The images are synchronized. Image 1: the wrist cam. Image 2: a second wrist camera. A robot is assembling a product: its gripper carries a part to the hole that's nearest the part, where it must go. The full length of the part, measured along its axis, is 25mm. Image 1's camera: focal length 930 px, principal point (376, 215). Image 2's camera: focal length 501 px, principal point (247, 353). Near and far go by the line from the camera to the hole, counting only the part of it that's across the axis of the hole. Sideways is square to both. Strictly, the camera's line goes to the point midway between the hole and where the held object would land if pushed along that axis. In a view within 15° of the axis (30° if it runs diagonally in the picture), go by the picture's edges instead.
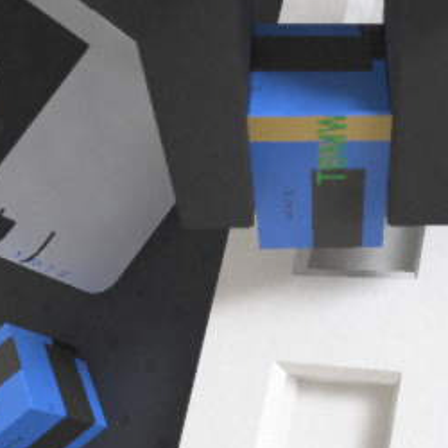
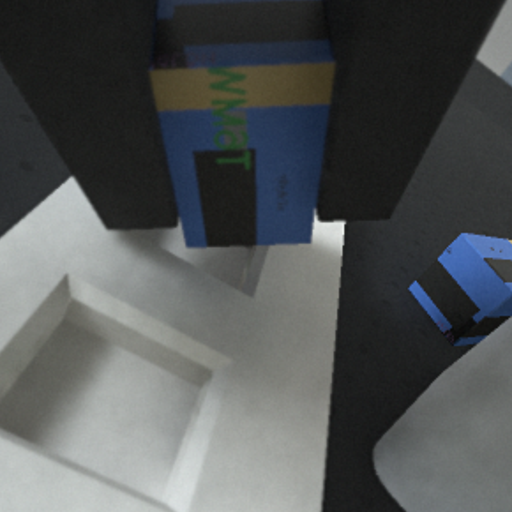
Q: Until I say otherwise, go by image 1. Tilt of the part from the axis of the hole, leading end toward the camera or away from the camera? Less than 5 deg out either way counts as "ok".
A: away
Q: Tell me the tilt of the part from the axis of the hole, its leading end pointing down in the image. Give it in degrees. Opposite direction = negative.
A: 32
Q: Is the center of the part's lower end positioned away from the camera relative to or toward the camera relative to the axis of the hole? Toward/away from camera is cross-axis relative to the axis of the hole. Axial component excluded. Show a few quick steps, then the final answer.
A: Image 1: leading end at (320, 203), hole at (364, 209)
Image 2: leading end at (246, 201), hole at (204, 224)
Let g be the gap along the axis, d the offset away from image 1's camera, and s the offset downward in image 1
s ≈ 3.0 mm
In image 1 it looks 5.2 mm out along the axis: 0.58 g + 0.81 d - 0.02 s = 5.2
In image 2 it looks 5.6 mm out along the axis: 0.86 g - 0.27 d + 0.43 s = 5.6
Solving: g = 5.8 mm, d = 2.4 mm
=> away
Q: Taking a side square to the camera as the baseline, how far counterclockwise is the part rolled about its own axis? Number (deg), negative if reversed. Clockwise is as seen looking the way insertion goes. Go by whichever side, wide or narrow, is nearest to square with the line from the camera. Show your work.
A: Across its leading end, its midline runs from (261, 203) to (379, 202)
Square to the camera, that would run from (261, 203) to (379, 202)
So it's rolled about 0°
=> 0
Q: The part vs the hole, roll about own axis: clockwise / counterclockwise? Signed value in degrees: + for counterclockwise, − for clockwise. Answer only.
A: 17
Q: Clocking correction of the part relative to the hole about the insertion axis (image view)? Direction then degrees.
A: CW 17 deg
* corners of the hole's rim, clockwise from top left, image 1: (324, 155), (428, 151), (409, 268), (301, 265)
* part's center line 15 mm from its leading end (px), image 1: (319, 124)
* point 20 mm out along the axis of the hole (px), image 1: (289, 150)
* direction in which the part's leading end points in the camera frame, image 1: [-0.04, 0.64, 0.77]
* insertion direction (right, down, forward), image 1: [0.45, 0.36, 0.82]
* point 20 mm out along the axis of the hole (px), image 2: (275, 90)
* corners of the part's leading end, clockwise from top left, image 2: (189, 161), (301, 157), (310, 245), (186, 250)
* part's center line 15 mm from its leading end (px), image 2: (243, 102)
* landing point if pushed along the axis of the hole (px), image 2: (228, 233)
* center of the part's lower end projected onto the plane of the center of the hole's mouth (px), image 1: (340, 217)
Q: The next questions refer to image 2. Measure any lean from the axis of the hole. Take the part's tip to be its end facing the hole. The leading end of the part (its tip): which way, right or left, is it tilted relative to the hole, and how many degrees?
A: Right, 23°
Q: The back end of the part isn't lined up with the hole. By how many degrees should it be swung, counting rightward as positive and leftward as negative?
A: +23°
